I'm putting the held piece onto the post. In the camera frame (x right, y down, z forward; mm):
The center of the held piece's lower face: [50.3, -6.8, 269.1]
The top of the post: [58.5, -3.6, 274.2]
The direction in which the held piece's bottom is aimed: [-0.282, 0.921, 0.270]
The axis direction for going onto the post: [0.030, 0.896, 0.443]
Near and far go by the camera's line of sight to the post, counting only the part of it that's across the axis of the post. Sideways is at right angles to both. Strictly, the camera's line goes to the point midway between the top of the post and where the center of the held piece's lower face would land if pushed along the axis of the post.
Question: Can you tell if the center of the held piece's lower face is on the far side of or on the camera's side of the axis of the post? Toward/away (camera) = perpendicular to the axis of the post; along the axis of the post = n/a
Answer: Camera's side
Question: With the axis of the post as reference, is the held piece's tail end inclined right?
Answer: Yes
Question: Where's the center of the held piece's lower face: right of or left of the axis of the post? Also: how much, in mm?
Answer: Left, 7.2 mm
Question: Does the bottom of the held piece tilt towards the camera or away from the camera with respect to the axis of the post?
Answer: Towards
